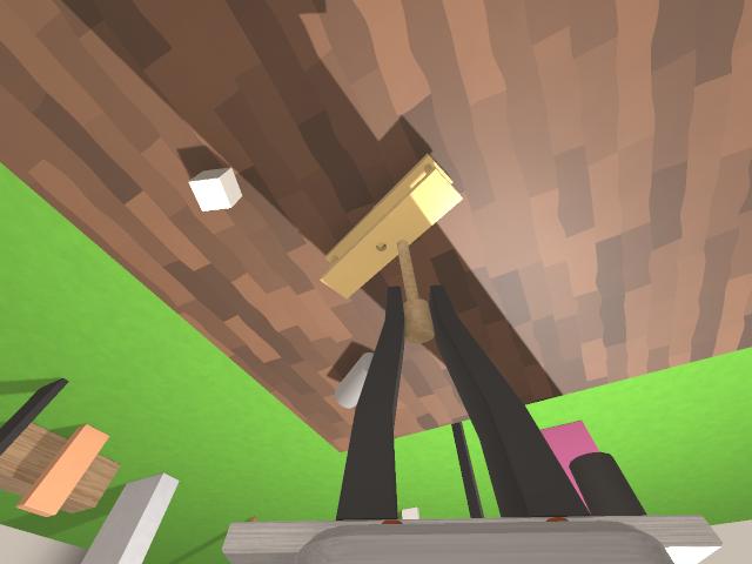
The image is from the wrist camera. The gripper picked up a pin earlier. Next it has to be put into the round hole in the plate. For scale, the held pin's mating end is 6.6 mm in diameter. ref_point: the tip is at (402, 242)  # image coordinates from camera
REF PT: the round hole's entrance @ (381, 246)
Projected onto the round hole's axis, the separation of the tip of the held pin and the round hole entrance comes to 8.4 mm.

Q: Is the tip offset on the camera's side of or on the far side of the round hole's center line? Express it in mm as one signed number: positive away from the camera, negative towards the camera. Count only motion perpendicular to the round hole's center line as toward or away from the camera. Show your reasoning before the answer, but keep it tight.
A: Tip at (402, 242), round hole at (381, 246)
Gap along the axis ≈ 8.4 mm
Pushed straight in, it lands at (401, 236)
Its miss has a component of 8.4 px towards the camera
Scale that way ≈ 1.38 px/mm
Offset = 8.4 / 1.38 = 6.1 mm
Answer: -6.1
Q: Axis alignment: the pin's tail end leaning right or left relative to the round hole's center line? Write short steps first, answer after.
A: Tip at (402, 242)
50 mm back along its center line: (415, 314)
If it were straight, that would be at (409, 293)
The difference has a component of 5.8 px right
At about 2.01 px/mm, that's 5.8 / 2.01 = 2.9 mm
Its tail end leans asin(2.9 / 50) = 3° that way, so its tip points left
Answer: right
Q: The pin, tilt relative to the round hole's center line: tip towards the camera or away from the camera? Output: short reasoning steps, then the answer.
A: If it were straight, the pin would be seen about 29° from end-on
It's seen about 49° from end-on
Its tail end leans 49 - 29 = 20° away from the camera, so its tip points towards the camera
Answer: towards
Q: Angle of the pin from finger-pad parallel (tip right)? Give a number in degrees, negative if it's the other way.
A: -5
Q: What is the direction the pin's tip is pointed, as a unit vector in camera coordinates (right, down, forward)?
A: [-0.10, -0.81, 0.57]
